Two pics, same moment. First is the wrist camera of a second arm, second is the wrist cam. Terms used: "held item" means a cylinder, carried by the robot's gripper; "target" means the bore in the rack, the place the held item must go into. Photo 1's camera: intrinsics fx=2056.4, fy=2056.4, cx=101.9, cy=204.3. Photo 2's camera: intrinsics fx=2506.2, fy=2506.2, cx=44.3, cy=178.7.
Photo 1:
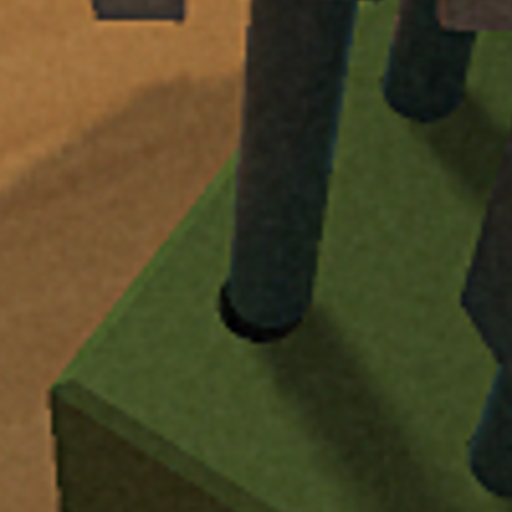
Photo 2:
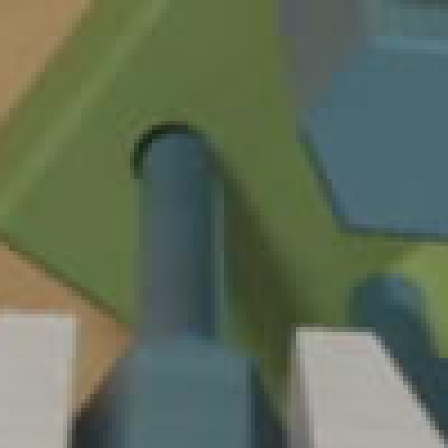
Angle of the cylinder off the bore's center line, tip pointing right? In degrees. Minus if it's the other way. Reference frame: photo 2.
0
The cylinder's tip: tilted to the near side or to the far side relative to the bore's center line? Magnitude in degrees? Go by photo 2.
1° to the near side
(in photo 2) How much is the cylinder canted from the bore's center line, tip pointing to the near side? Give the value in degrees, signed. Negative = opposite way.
1
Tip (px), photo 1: (270, 289)
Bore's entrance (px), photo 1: (261, 303)
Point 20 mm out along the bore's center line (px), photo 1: (278, 150)
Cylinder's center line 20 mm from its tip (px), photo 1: (287, 139)
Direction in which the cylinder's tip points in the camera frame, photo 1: [0.02, 0.47, 0.88]
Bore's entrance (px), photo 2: (173, 161)
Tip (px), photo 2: (180, 168)
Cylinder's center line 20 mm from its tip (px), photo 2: (180, 277)
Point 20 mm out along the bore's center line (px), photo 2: (174, 261)
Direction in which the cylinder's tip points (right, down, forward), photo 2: [0.05, -0.35, 0.94]
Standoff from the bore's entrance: 2 mm
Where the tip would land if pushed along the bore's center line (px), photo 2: (180, 160)
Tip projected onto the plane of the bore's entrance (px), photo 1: (268, 301)
